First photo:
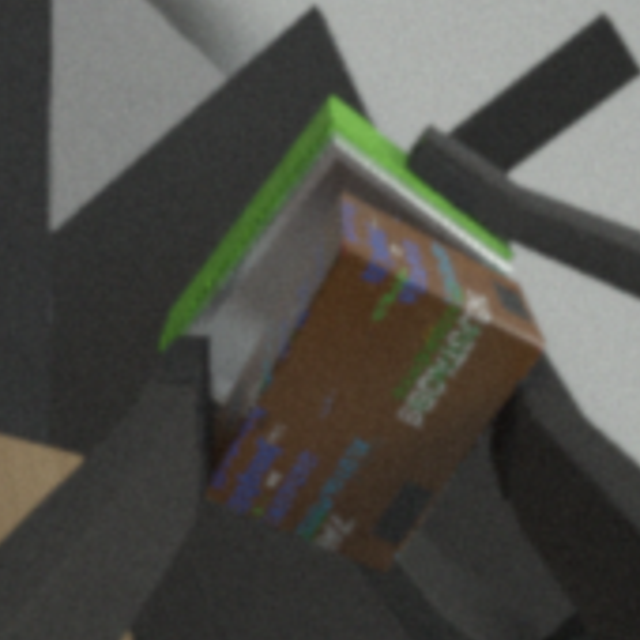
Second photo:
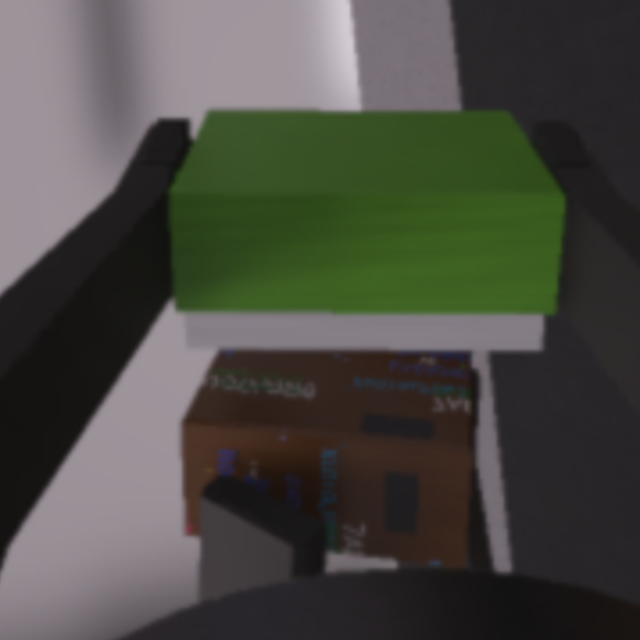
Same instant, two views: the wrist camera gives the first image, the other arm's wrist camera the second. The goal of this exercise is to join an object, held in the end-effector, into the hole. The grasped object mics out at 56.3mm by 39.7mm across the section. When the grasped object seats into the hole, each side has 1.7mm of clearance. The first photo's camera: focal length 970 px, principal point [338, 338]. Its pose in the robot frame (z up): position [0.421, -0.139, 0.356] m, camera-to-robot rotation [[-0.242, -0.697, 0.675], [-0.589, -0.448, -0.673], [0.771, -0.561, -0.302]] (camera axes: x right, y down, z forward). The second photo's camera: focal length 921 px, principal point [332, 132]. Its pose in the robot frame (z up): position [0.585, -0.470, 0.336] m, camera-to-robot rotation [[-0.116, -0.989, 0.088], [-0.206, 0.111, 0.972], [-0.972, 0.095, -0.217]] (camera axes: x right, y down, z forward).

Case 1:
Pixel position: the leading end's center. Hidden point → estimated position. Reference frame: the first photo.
[361, 352]
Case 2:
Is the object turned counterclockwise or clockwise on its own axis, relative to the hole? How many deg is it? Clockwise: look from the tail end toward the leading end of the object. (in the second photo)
counterclockwise, 9 deg
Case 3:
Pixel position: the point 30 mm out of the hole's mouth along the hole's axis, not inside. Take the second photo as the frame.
[357, 414]
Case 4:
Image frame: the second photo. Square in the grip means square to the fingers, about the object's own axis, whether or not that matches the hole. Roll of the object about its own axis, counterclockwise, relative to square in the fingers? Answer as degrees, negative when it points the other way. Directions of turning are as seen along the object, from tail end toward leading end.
-27
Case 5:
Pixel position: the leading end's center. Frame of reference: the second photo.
[337, 376]
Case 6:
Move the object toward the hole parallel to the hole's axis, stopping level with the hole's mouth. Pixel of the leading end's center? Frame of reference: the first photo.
[358, 314]
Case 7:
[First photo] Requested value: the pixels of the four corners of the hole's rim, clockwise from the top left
[336, 157], [495, 273], [330, 460], [177, 364]
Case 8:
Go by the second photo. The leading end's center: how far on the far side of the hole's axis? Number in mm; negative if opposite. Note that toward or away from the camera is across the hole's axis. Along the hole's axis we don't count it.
-4
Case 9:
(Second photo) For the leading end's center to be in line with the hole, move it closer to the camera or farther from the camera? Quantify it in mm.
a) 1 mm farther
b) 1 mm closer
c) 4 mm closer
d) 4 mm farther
d
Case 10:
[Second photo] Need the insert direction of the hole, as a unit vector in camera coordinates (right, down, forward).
[0.01, -0.95, -0.30]
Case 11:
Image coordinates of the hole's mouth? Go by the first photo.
[333, 320]
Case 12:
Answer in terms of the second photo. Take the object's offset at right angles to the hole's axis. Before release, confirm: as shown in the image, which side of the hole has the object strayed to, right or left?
Left
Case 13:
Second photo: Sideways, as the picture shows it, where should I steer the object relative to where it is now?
Further right
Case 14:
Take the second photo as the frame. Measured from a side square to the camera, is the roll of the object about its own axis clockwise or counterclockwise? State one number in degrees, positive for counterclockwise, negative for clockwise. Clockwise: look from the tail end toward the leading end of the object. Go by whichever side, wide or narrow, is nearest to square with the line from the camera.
+8
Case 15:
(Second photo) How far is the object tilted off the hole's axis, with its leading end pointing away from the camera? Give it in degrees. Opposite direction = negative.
0
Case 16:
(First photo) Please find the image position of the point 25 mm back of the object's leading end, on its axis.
[366, 414]
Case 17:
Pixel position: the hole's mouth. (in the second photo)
[359, 290]
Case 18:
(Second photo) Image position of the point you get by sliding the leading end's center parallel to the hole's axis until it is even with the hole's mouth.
[338, 298]
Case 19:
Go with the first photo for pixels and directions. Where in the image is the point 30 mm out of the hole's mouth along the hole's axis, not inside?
[334, 385]
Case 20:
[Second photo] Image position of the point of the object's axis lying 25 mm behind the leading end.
[336, 476]
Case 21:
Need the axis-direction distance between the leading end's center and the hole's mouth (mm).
18 mm
